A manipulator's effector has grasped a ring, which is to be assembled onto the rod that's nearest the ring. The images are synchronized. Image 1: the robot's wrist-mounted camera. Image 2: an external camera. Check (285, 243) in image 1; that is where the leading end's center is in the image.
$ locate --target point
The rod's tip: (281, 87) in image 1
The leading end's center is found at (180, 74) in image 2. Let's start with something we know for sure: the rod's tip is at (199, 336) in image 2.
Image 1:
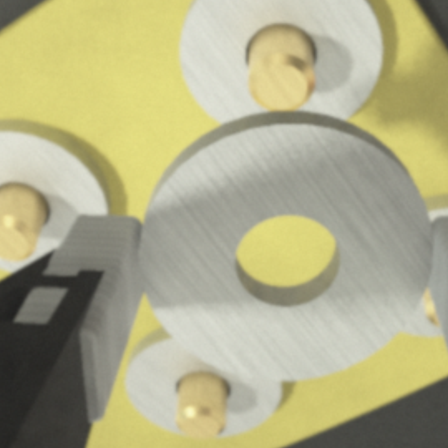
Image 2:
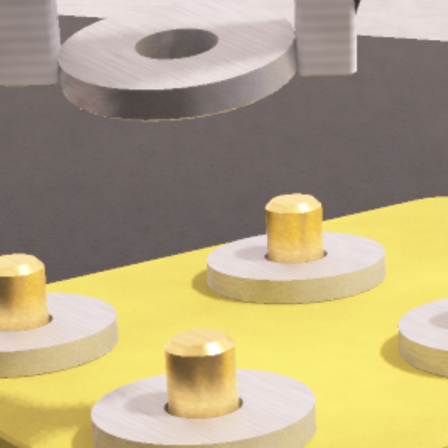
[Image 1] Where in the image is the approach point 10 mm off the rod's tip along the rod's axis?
(282, 115)
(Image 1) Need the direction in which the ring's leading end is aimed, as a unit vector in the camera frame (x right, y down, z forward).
[-0.06, -0.24, 0.97]
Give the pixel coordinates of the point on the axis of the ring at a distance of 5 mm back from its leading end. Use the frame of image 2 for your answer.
(177, 47)
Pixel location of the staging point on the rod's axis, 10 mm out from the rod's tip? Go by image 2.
(195, 283)
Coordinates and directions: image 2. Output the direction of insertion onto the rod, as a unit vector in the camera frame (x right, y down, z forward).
[0.03, 0.95, 0.30]
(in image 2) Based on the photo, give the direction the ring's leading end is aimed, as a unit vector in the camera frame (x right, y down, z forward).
[0.06, 0.88, 0.48]
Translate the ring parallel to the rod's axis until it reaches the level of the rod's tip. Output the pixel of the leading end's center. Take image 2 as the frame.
(198, 339)
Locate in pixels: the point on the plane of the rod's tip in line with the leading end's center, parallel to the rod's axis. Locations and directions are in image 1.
(281, 79)
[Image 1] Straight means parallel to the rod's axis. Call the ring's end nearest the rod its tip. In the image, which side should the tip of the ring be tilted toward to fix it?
Right
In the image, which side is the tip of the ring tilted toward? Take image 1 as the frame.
Left
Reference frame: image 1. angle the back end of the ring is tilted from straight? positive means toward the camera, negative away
+11°
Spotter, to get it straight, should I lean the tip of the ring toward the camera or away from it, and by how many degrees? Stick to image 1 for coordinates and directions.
Toward the camera, 11°
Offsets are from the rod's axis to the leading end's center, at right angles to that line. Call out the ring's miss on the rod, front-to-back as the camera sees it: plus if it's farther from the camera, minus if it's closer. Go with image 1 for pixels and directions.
-2 mm
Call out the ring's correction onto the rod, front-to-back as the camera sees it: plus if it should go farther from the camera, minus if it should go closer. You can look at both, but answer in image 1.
+2 mm
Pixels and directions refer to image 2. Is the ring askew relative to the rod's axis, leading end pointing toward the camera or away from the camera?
away
